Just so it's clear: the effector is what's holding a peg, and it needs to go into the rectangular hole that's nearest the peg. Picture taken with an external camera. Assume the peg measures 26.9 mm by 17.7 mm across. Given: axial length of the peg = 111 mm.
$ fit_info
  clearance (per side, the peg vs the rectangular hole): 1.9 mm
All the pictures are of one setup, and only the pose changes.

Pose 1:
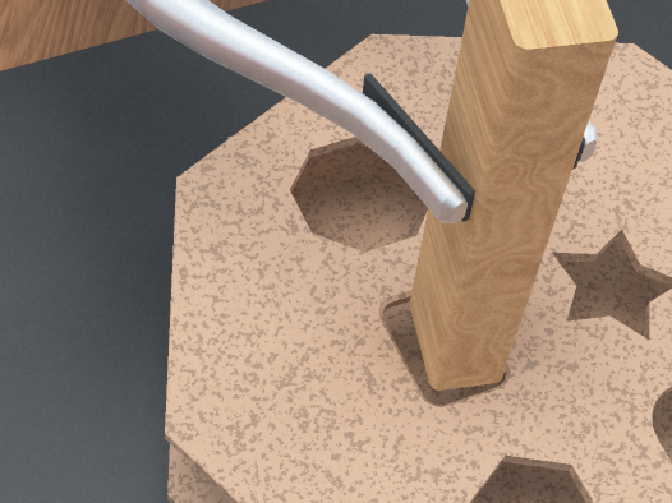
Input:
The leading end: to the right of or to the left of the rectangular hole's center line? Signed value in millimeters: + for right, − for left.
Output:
2
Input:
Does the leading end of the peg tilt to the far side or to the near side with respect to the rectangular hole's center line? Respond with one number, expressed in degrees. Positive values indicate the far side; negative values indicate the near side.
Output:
0
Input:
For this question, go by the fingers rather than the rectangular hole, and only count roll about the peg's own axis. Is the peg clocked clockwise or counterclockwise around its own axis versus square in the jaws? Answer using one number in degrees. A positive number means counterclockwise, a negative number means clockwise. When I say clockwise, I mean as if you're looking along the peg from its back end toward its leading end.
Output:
-22
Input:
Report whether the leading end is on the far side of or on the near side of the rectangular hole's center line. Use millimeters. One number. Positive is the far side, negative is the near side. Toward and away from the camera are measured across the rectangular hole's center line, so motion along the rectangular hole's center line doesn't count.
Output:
1
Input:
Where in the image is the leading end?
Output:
[455, 339]
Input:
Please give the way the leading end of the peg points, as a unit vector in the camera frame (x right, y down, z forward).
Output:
[-0.02, 0.50, 0.87]

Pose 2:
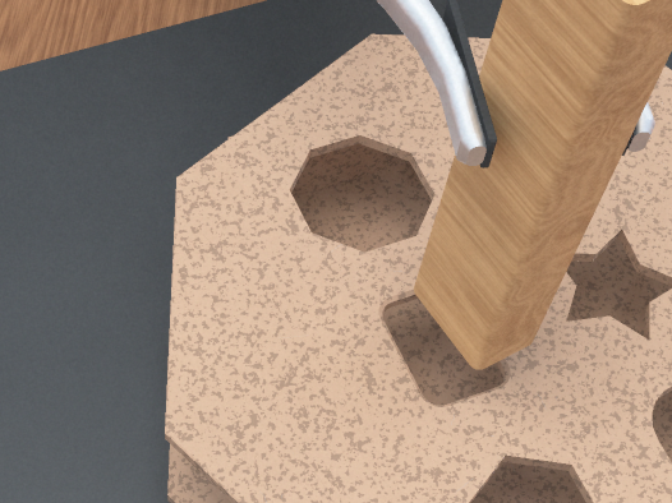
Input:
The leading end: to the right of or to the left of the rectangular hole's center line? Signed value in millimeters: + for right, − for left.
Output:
4
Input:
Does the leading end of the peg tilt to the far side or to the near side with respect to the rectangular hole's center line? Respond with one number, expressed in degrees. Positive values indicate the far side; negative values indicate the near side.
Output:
-1
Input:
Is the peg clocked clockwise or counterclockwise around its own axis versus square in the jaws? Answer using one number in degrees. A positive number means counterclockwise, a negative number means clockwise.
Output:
23
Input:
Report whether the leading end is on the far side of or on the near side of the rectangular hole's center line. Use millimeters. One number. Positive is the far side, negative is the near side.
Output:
2
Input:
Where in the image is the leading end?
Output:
[472, 313]
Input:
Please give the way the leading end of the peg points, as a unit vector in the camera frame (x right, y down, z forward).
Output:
[-0.08, 0.49, 0.87]

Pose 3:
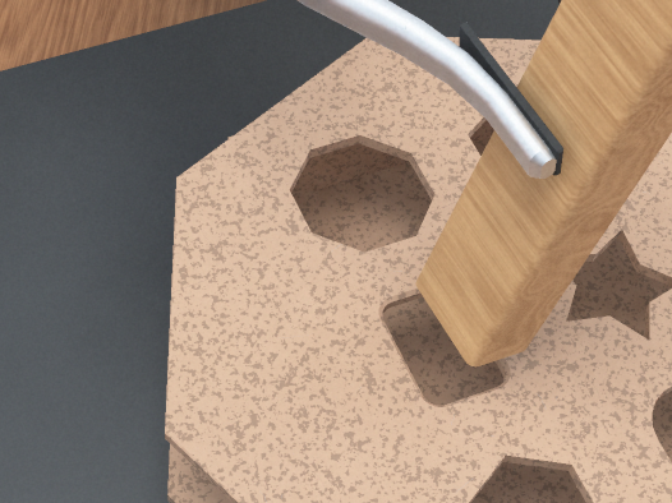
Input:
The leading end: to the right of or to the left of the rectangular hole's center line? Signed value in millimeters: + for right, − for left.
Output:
4
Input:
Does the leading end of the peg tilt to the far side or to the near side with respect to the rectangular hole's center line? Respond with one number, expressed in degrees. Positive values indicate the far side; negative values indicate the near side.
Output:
-8
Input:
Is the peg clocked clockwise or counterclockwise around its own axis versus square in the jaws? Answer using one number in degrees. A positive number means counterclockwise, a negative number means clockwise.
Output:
0
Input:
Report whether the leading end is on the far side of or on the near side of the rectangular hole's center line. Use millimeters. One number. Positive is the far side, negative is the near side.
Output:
4
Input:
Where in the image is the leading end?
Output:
[471, 314]
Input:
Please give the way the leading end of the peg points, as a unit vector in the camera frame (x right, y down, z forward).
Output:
[-0.23, 0.54, 0.81]

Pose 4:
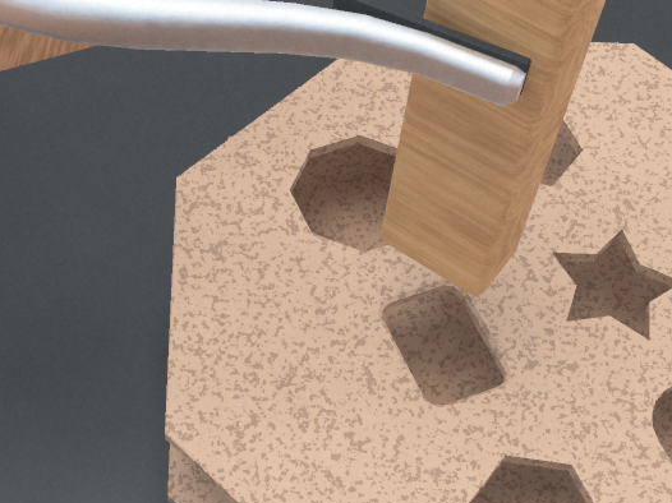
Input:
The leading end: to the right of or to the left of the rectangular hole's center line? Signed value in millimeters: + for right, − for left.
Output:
-6
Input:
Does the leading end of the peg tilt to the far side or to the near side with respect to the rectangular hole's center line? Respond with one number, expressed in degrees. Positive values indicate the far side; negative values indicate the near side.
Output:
0
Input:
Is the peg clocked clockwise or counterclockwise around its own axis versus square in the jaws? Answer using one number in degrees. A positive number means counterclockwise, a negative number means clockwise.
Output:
-11
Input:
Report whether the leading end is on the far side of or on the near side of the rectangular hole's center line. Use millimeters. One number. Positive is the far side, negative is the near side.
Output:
6
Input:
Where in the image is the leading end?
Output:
[448, 241]
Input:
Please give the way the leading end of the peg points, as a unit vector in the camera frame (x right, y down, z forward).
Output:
[-0.04, 0.48, 0.88]

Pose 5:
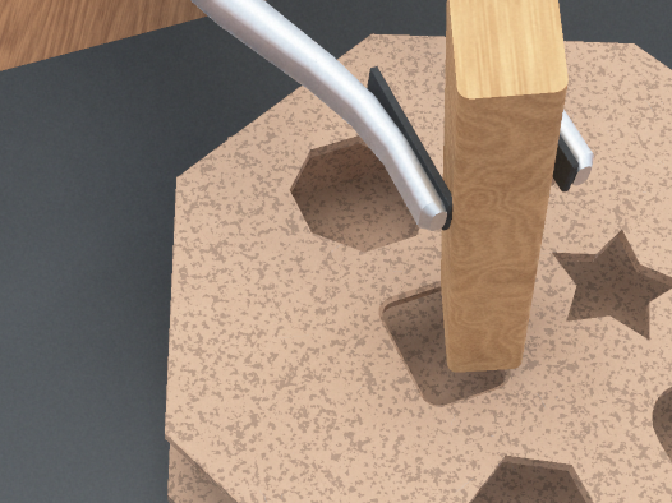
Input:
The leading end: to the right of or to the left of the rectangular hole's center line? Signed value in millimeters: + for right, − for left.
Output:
7
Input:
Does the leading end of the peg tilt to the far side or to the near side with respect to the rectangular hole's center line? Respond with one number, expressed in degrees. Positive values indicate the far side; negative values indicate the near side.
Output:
9
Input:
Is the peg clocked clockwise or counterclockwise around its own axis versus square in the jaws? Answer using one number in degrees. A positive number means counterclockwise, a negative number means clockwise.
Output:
-21
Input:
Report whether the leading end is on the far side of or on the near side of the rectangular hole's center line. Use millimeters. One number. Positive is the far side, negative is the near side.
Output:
7
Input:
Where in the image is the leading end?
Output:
[480, 319]
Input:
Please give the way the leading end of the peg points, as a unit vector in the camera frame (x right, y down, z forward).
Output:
[0.11, 0.38, 0.92]

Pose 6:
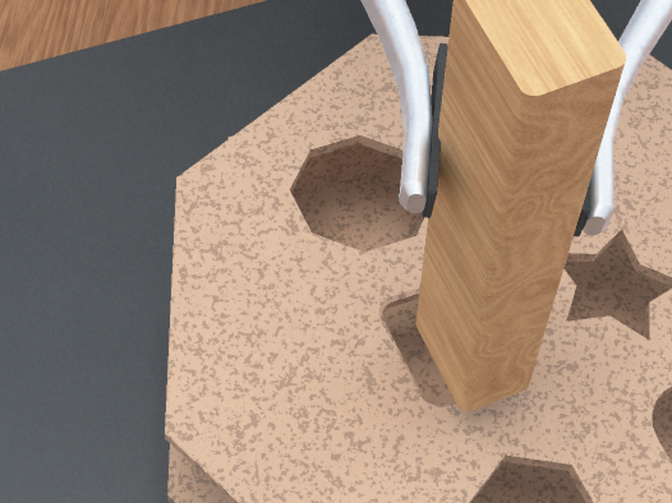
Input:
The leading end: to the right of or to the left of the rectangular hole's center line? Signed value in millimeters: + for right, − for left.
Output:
7
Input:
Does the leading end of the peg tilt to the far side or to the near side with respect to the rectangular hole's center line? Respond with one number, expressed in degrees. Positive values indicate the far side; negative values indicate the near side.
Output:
4
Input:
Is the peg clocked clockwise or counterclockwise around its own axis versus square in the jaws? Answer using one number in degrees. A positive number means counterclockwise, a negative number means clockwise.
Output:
29
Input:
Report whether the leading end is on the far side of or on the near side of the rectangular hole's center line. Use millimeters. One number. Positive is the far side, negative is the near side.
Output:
-7
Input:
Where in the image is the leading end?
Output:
[472, 352]
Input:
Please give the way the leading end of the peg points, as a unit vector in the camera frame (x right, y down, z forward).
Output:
[0.04, 0.44, 0.90]

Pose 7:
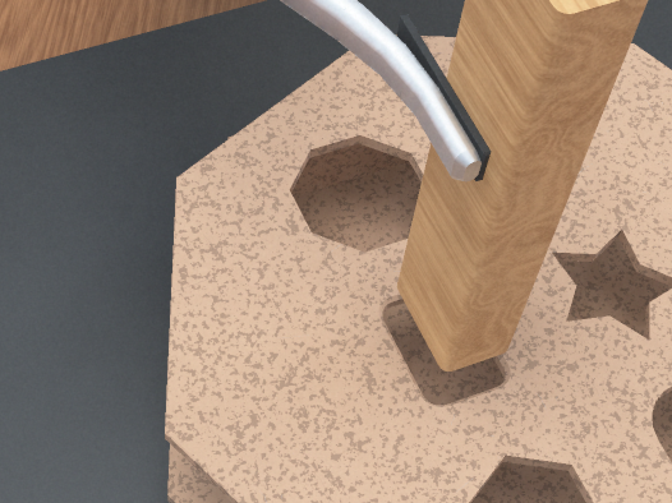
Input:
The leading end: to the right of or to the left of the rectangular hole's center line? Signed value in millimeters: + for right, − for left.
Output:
0
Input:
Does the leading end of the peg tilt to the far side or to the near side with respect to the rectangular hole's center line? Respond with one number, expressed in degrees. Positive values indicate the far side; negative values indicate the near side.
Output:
0
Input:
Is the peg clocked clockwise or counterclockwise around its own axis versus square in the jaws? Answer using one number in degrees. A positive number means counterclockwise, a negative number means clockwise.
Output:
0
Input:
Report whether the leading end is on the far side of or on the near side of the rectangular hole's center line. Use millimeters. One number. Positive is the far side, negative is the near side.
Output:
0
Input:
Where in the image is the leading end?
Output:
[452, 315]
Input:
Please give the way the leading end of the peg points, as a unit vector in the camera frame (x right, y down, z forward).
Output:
[-0.05, 0.48, 0.87]

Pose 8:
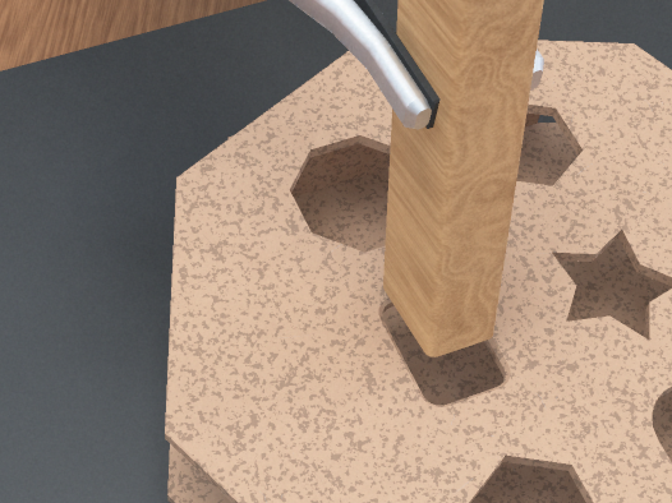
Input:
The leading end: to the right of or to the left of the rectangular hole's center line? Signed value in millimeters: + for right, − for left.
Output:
-4
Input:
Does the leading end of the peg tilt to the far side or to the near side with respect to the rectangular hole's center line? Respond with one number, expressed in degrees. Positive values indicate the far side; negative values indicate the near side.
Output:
-9
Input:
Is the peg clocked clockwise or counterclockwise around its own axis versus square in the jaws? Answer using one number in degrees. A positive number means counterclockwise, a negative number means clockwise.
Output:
-3
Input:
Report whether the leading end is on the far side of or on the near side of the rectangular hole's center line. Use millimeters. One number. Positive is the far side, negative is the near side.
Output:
5
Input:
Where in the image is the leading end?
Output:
[437, 309]
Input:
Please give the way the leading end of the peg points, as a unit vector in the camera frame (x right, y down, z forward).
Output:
[0.03, 0.63, 0.77]
